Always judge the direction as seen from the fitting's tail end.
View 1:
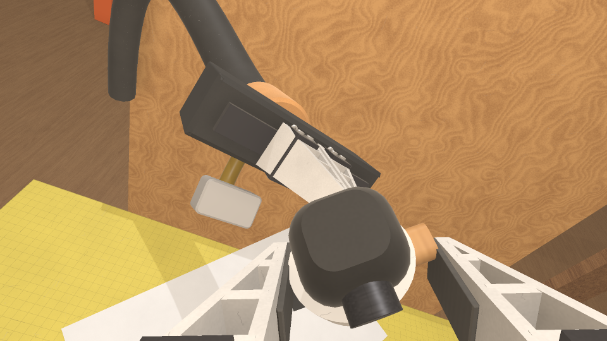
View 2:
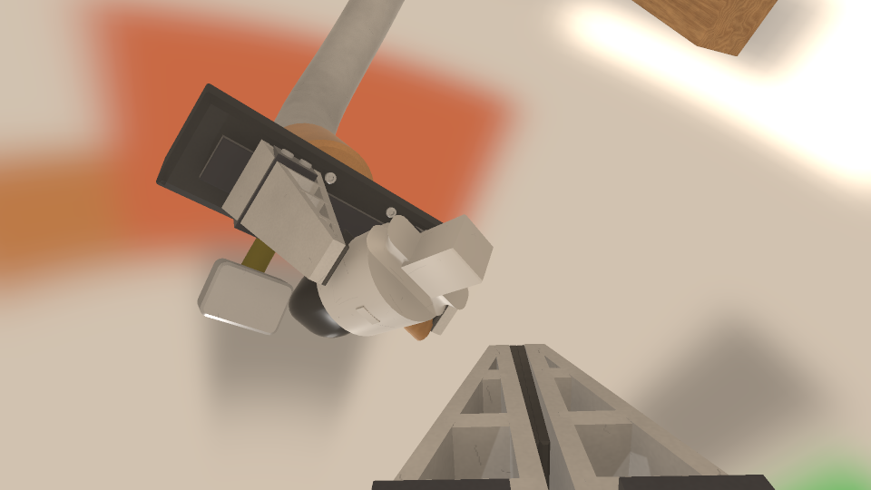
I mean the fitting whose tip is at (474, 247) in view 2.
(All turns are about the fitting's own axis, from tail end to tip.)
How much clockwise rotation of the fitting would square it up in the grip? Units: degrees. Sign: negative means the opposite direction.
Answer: +17
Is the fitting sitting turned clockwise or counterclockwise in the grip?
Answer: counterclockwise
